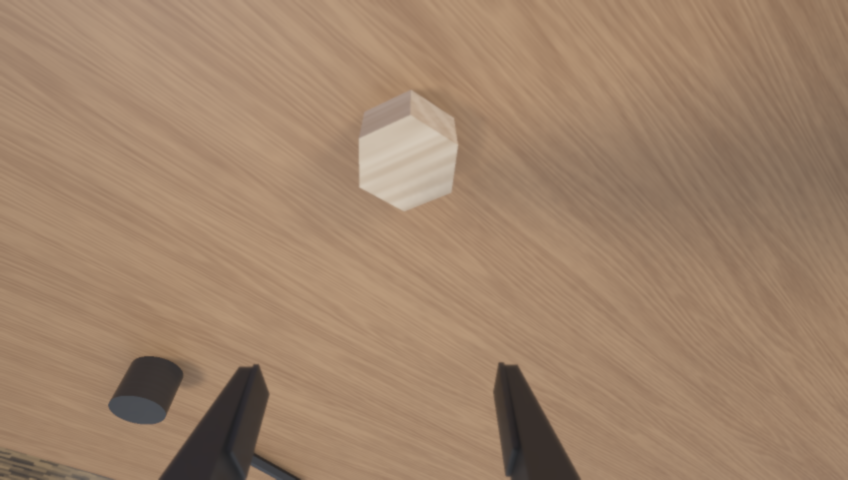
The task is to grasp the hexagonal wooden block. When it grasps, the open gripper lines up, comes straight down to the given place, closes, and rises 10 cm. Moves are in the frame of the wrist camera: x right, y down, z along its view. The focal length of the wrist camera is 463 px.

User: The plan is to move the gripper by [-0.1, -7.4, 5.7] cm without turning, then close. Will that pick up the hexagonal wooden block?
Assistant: Yes

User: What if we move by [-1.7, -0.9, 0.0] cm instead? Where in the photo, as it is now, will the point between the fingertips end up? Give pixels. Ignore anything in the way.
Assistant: [321, 346]

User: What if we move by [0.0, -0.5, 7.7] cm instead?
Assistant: [396, 314]

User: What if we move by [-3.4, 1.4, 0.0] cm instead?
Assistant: [257, 429]
